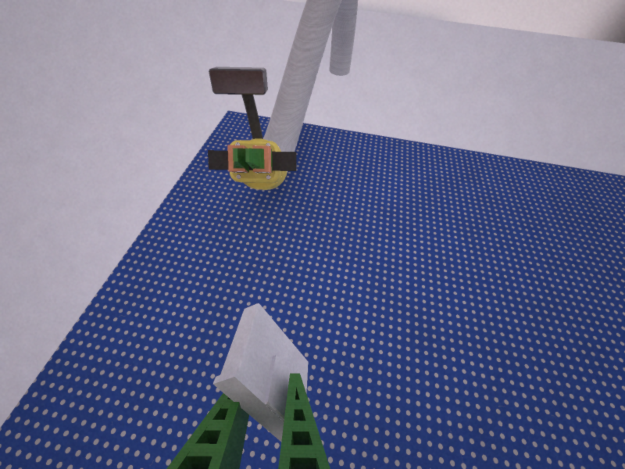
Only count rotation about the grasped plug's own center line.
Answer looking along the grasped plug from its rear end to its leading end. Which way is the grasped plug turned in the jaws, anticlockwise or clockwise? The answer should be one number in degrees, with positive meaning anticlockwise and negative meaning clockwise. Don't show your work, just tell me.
+28
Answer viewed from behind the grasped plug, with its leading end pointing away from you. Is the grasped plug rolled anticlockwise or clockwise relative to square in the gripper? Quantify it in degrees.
anticlockwise, 28°
